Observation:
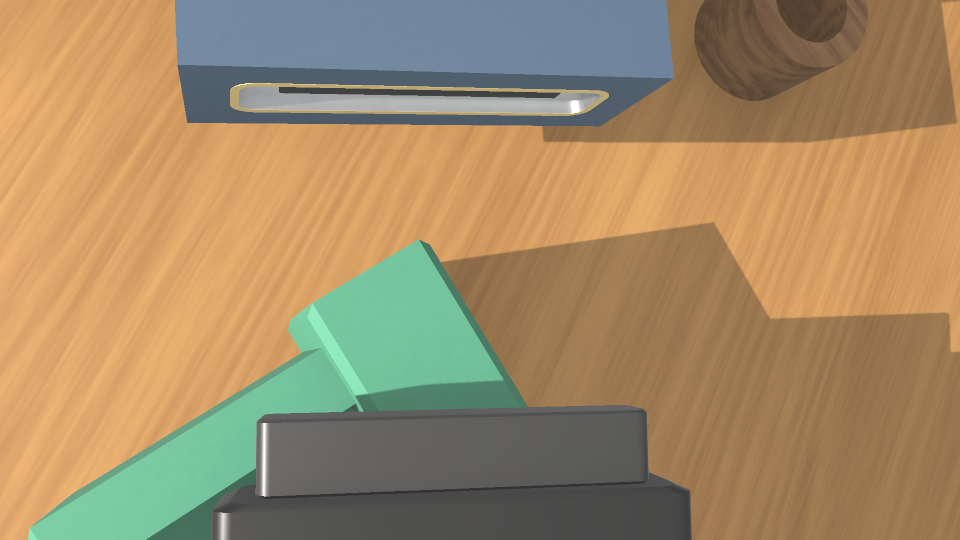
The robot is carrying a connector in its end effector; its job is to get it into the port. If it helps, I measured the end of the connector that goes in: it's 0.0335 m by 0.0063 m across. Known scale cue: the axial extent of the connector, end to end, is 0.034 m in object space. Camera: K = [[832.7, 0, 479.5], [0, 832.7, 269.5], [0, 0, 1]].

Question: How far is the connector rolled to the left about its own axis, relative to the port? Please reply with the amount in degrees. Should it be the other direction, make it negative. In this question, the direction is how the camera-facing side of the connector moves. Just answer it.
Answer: 7.9
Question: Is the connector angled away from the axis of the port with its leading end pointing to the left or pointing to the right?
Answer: Right
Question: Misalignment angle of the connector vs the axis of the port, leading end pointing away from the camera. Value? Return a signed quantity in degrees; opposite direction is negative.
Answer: -0.8
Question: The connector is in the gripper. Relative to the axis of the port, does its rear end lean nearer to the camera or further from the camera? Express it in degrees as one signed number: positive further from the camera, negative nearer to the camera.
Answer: 0.8
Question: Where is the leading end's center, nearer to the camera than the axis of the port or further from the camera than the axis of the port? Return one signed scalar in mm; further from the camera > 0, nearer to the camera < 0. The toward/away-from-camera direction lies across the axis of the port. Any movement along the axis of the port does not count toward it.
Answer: -2.6
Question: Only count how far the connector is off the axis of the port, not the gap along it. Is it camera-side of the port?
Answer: Yes.
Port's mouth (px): (426, 101)
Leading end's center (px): (455, 411)
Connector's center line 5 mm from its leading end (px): (456, 469)
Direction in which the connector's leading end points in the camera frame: [-0.01, -1.00, 0.08]
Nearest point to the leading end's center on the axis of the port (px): (448, 410)
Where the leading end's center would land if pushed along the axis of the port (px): (433, 92)
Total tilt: 3.6 deg
